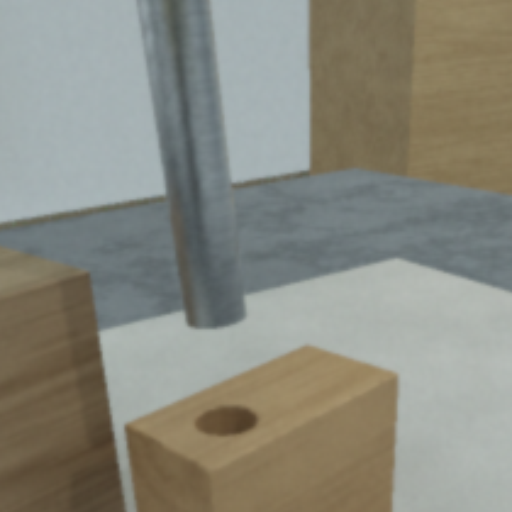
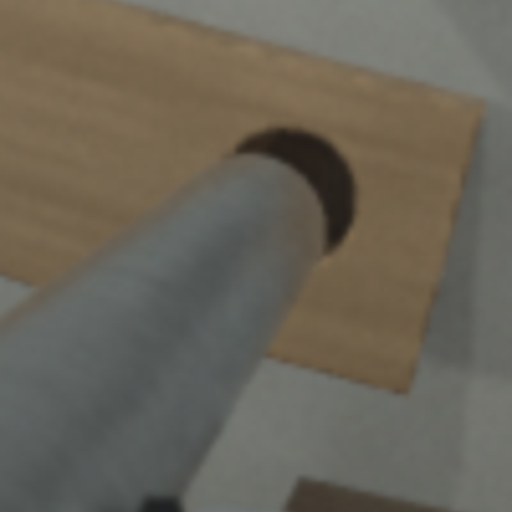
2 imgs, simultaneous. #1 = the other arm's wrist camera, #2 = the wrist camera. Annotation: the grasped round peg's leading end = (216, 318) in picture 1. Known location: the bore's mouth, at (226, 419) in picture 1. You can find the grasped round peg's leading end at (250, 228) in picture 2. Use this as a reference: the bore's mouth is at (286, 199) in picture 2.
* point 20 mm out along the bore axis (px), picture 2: (252, 220)
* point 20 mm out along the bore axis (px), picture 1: (219, 330)
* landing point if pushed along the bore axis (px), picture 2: (288, 204)
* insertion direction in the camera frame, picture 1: [0.08, 0.89, 0.46]
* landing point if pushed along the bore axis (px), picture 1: (223, 419)

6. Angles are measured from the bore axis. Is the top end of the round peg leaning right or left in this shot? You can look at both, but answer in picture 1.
Left.

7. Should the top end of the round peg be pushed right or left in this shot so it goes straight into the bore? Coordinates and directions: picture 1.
Right.
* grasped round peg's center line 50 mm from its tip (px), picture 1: (177, 33)

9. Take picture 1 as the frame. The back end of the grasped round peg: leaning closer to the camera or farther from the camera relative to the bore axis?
farther
